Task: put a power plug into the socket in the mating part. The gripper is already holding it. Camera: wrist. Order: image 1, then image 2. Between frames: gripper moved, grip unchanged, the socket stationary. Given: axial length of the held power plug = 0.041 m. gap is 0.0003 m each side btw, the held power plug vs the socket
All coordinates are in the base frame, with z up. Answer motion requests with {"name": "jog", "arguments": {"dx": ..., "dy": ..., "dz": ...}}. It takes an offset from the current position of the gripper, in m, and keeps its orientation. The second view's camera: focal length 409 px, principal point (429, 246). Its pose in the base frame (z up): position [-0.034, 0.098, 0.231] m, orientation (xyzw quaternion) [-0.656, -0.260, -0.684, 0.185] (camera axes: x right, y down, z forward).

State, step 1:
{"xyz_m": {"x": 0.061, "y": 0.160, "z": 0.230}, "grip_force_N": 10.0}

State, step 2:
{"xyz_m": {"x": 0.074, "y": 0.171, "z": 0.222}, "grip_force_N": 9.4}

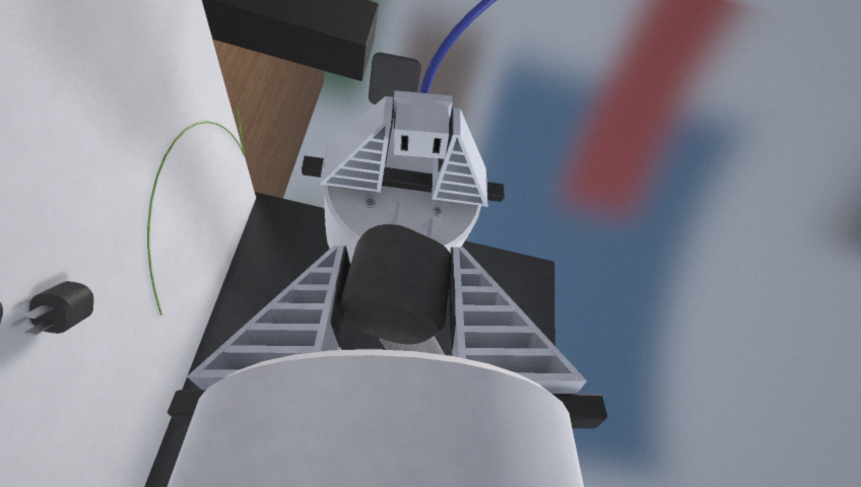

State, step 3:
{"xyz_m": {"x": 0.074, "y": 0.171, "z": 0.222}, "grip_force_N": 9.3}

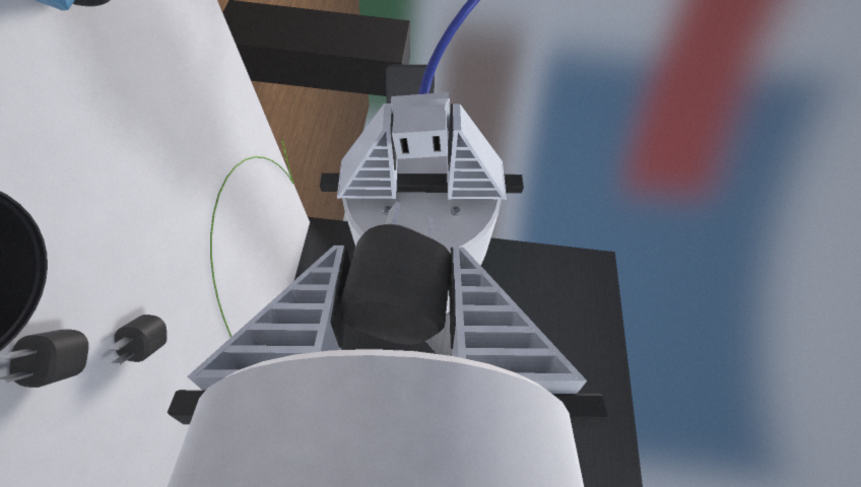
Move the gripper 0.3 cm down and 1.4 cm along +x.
{"name": "jog", "arguments": {"dx": 0.014, "dy": 0.000, "dz": -0.003}}
